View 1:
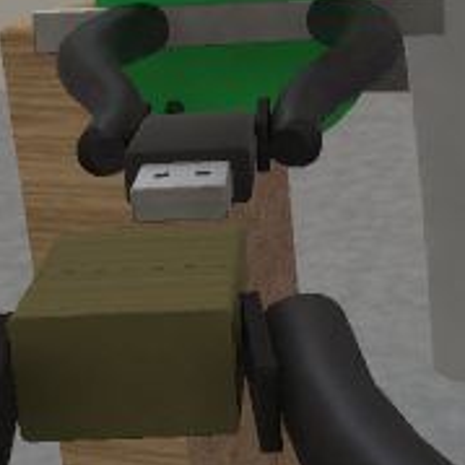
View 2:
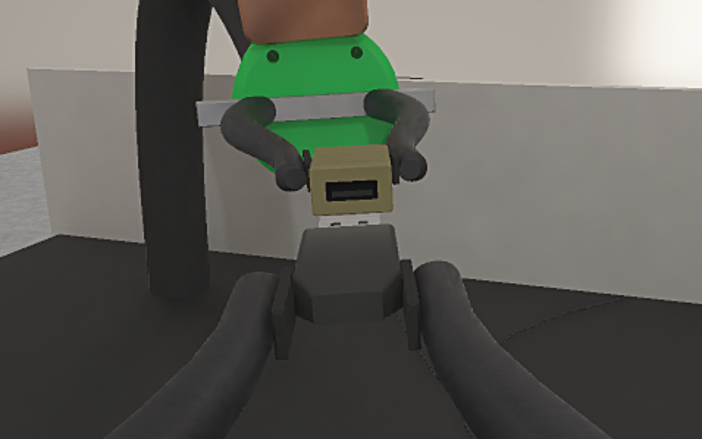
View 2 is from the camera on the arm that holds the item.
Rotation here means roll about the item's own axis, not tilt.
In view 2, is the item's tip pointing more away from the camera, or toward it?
away
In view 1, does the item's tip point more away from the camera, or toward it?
toward
